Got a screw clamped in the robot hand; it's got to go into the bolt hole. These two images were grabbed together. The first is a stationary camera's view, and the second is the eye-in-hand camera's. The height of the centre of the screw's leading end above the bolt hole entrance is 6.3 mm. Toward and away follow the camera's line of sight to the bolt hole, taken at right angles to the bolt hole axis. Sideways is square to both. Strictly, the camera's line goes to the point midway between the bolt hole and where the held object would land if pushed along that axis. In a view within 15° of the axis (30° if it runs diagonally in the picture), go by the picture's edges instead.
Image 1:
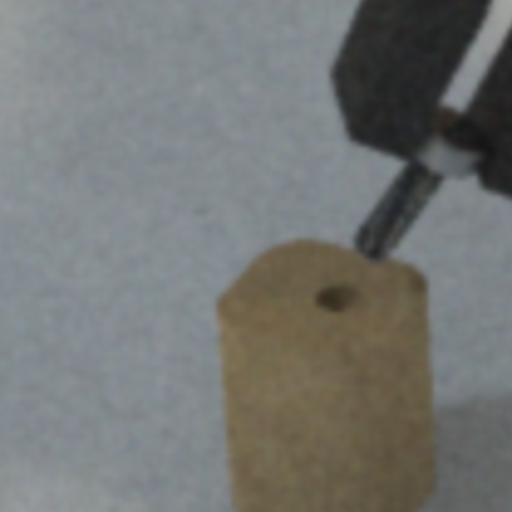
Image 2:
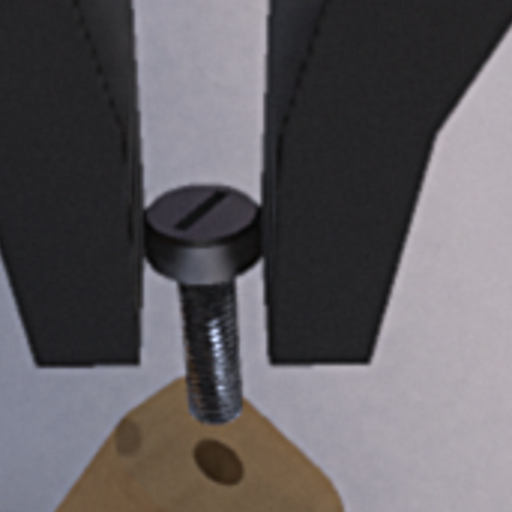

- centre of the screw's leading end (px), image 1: (368, 250)
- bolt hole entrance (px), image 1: (338, 298)
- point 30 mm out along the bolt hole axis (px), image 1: (325, 86)
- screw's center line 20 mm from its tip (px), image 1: (455, 130)
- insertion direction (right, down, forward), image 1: [-0.01, 0.85, 0.52]
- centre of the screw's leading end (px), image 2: (216, 408)
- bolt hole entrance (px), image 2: (218, 462)
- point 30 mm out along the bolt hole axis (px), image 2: (406, 235)
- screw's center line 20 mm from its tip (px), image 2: (201, 213)
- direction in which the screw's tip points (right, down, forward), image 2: [0.03, 0.75, 0.66]
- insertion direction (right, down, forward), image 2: [-0.52, 0.61, 0.60]
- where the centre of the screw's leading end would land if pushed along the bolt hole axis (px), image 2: (182, 451)
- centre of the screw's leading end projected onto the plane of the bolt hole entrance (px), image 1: (370, 293)
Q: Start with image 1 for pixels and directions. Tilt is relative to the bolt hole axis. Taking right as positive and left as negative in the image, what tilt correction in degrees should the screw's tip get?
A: 33°
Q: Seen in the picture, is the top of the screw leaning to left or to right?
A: right
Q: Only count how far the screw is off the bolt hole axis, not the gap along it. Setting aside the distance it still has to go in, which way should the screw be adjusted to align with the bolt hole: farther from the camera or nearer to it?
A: Nearer
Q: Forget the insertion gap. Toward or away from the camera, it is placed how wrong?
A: Too far away from the camera
